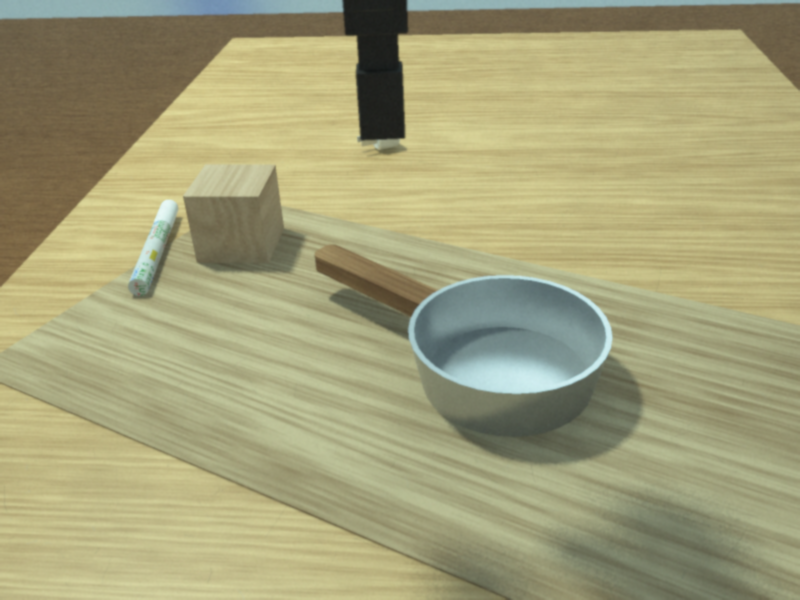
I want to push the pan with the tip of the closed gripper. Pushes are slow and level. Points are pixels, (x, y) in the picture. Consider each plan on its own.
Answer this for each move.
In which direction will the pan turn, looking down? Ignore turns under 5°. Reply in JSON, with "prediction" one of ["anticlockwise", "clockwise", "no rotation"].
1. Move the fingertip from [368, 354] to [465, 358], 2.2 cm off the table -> {"prediction": "anticlockwise"}
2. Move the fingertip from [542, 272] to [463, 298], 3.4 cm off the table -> {"prediction": "anticlockwise"}
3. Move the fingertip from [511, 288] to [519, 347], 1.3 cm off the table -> {"prediction": "clockwise"}
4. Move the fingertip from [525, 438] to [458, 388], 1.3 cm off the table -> {"prediction": "clockwise"}
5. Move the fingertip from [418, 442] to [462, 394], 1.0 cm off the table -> {"prediction": "no rotation"}
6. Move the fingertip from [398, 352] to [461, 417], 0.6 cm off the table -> {"prediction": "anticlockwise"}
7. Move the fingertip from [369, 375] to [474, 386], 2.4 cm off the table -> {"prediction": "anticlockwise"}
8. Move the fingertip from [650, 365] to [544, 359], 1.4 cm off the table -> {"prediction": "no rotation"}
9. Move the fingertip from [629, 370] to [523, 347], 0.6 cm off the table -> {"prediction": "anticlockwise"}
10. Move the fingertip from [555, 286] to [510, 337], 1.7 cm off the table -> {"prediction": "no rotation"}
